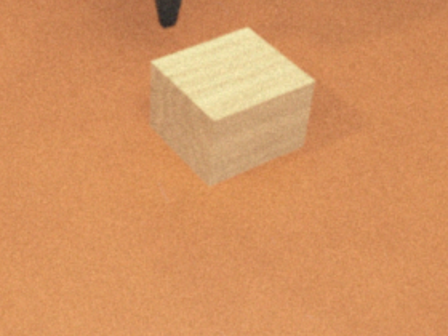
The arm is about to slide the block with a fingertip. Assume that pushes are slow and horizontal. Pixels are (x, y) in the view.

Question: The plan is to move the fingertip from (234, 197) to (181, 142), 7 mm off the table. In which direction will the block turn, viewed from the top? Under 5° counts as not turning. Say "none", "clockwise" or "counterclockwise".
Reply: clockwise
